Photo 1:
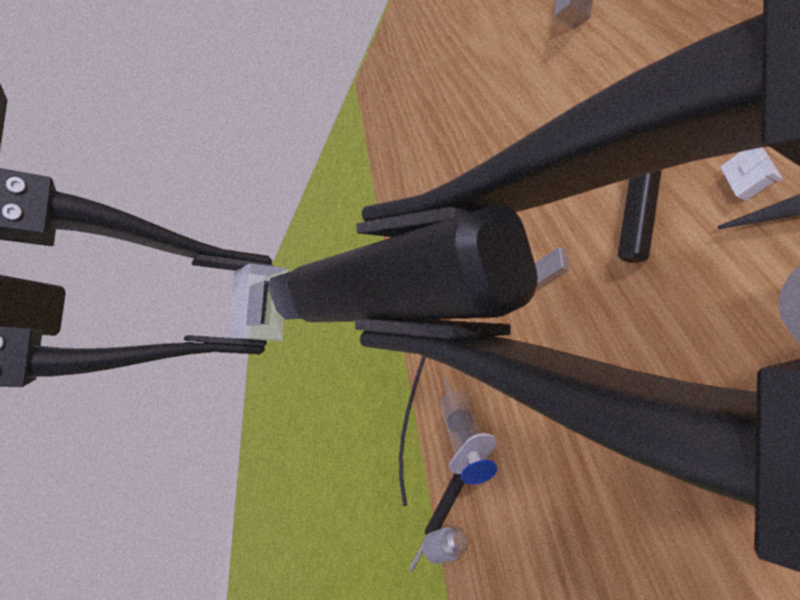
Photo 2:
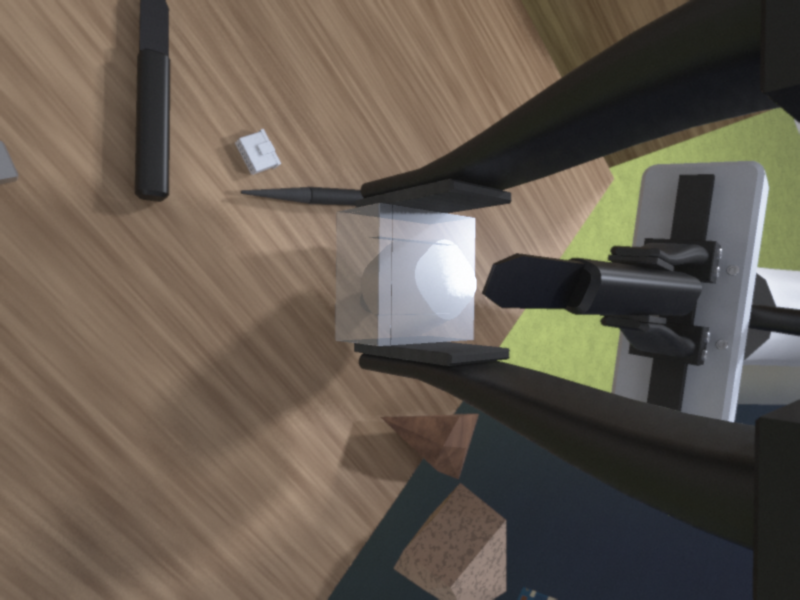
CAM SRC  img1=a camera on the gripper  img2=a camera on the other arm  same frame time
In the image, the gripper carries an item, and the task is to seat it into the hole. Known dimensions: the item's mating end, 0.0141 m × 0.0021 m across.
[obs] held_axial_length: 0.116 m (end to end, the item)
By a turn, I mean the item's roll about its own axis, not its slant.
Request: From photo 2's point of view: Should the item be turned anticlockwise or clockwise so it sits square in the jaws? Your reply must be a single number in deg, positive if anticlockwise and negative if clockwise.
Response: +20

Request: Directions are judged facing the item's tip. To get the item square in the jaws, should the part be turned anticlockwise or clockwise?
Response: anticlockwise

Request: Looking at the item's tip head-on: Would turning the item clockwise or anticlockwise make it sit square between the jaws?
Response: anticlockwise
